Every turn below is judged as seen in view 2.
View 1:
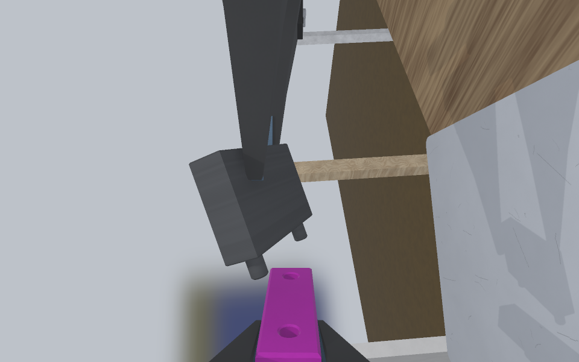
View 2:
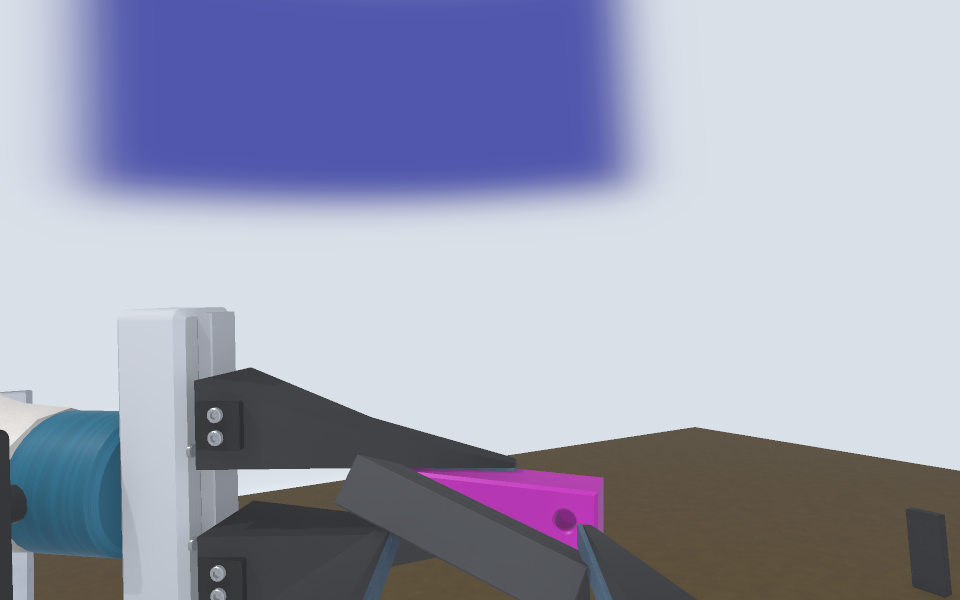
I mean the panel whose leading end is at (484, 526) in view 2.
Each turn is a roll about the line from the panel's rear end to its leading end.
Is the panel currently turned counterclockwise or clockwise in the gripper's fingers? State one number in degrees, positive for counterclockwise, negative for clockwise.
-23.7
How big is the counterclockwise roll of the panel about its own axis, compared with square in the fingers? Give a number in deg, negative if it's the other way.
-23.7
